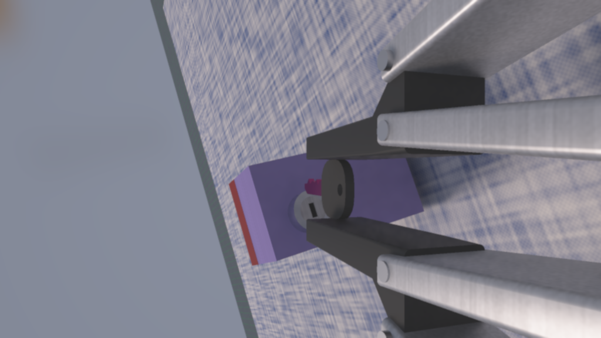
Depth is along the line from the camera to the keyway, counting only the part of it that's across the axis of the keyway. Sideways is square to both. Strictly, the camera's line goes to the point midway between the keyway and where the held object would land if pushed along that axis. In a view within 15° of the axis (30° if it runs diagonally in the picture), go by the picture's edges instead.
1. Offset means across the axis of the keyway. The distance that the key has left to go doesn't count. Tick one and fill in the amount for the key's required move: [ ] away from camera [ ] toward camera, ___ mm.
Away from camera, 4 mm
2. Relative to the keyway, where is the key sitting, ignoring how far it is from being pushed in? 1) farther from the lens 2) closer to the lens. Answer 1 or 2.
2
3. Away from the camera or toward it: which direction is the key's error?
Toward the camera.
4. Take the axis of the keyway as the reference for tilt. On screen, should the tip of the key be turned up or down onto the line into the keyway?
down
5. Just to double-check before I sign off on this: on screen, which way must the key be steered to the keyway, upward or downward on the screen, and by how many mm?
Downward, 10 mm
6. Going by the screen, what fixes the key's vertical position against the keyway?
Bring it lower
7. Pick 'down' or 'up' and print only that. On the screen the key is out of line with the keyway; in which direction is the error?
up
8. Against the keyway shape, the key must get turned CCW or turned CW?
CCW
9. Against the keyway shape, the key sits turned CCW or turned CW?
CW
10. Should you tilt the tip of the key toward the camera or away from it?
toward
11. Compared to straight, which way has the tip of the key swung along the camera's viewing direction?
Away from the camera
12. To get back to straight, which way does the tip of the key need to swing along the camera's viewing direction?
Toward the camera
